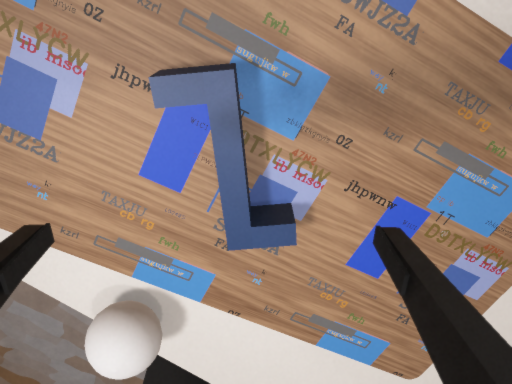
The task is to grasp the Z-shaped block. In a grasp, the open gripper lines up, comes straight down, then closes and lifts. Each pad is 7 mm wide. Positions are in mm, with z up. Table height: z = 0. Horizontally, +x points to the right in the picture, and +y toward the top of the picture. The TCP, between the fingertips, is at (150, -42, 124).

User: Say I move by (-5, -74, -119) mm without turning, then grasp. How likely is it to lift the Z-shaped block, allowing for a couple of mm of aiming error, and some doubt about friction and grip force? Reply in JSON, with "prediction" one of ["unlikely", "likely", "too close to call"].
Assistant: {"prediction": "unlikely"}

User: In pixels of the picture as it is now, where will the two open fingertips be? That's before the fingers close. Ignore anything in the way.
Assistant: (155, 232) and (298, 233)

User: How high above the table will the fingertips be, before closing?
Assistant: 5 mm

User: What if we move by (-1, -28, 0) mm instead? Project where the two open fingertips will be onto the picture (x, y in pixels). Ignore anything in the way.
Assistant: (70, 303) and (360, 303)

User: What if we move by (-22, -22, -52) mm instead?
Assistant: (71, 212) and (286, 214)

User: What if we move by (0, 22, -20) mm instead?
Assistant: (66, 141) and (364, 145)
